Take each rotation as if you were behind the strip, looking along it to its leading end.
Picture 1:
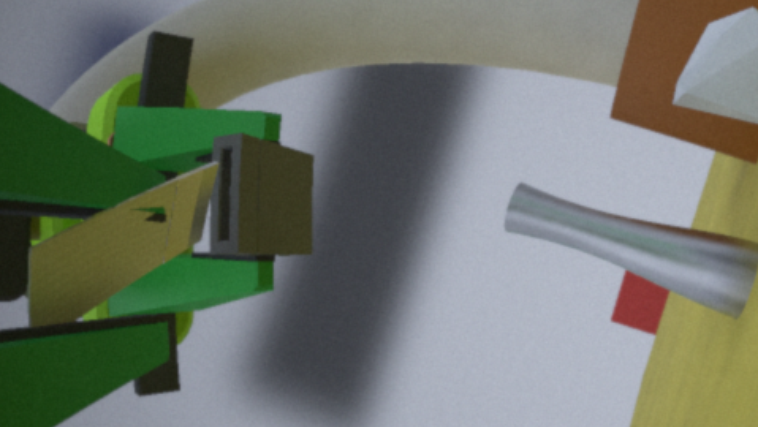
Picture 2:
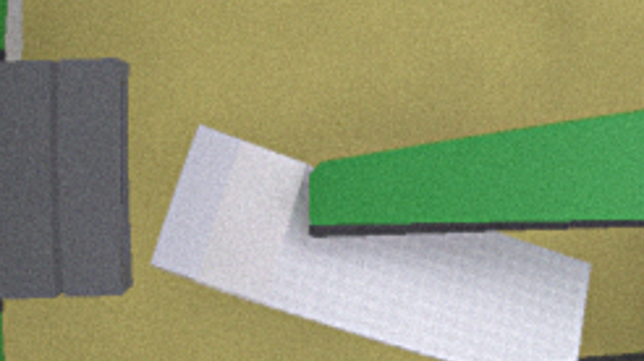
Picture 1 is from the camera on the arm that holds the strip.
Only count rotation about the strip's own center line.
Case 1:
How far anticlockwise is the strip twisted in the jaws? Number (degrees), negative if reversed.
-29
